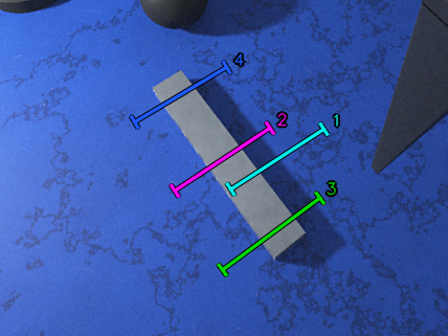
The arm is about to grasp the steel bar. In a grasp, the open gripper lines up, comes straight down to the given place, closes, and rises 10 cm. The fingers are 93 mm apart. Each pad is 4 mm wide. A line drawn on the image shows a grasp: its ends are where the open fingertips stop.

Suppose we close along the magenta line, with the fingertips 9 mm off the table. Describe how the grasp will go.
It's held firmly, and lifts cleanly.
